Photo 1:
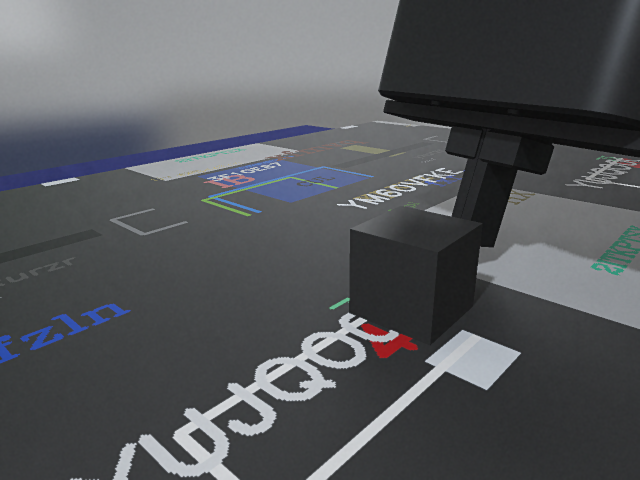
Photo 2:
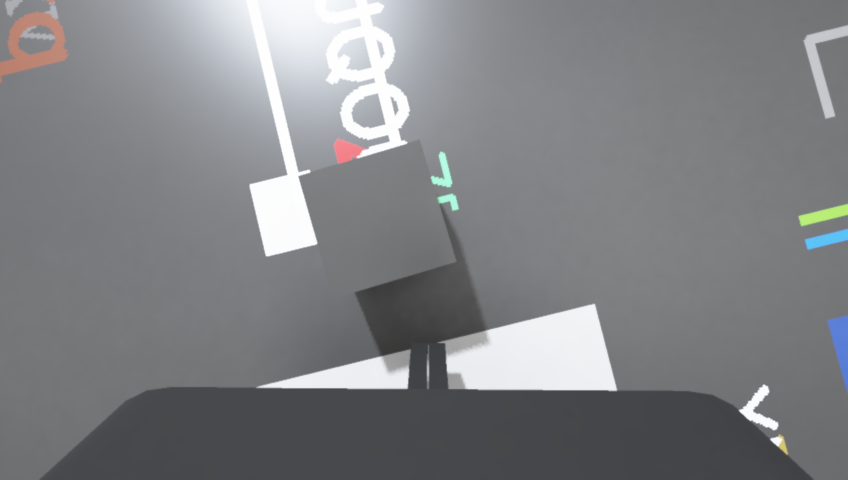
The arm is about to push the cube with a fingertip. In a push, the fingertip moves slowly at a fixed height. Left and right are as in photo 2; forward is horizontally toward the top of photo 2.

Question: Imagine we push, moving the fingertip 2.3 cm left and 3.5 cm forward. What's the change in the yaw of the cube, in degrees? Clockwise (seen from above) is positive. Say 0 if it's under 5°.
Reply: 40
